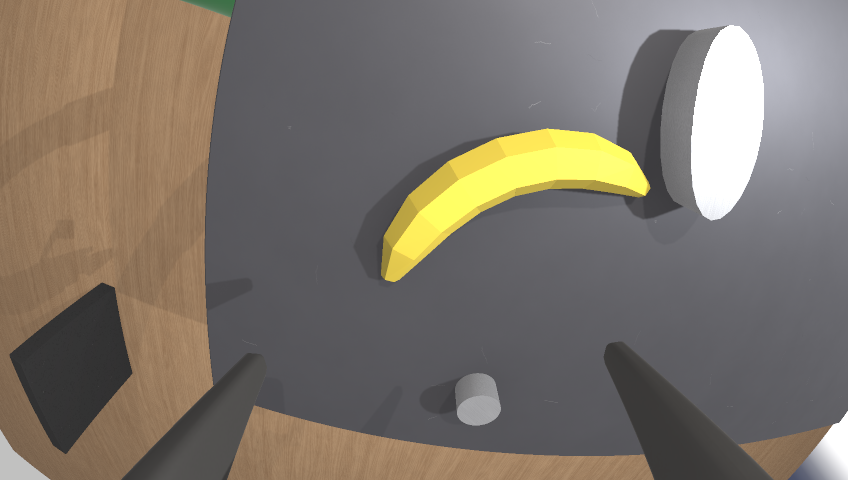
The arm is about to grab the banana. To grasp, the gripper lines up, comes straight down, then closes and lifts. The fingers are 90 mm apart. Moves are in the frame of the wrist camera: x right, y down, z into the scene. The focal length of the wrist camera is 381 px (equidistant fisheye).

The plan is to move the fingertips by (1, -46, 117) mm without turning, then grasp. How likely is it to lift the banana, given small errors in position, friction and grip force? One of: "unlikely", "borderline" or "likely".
borderline

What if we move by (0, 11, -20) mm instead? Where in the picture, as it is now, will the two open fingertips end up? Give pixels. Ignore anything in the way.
(237, 432) and (636, 420)

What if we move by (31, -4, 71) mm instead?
(399, 305) and (596, 295)

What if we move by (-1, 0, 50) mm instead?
(313, 323) and (546, 316)

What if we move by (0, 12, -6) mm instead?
(261, 412) and (609, 402)

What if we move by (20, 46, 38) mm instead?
(366, 446) and (595, 430)

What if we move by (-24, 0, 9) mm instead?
(207, 346) and (511, 348)
